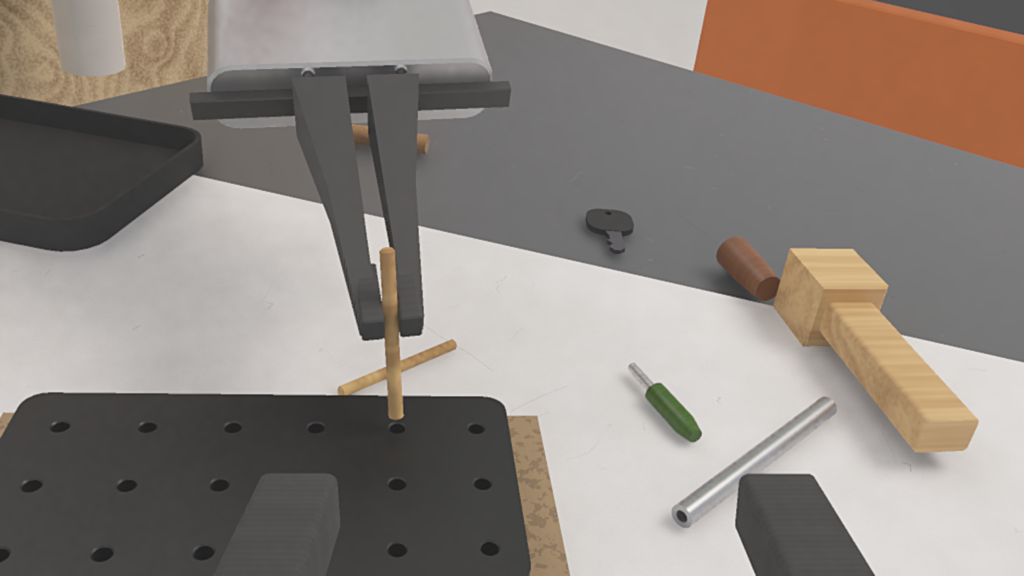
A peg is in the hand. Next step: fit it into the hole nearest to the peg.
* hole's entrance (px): [397, 427]
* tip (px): [396, 417]
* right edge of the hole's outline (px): [404, 427]
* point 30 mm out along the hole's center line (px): [400, 350]
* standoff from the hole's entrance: 5 mm
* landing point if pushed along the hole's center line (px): [395, 429]
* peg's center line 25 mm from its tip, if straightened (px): [398, 353]
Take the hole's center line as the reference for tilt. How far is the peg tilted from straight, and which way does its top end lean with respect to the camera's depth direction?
11 degrees, top end away from the camera
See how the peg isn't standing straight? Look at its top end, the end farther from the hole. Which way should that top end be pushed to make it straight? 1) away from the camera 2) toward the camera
2
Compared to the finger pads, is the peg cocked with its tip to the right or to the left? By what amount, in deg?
0 deg
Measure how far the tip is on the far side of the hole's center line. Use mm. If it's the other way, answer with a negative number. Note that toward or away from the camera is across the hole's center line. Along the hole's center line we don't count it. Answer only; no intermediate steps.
-1
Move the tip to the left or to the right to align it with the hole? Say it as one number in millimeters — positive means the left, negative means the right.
0
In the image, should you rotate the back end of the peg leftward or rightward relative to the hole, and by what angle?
Rightward, 5°
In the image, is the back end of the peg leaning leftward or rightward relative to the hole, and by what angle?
Leftward, 5°
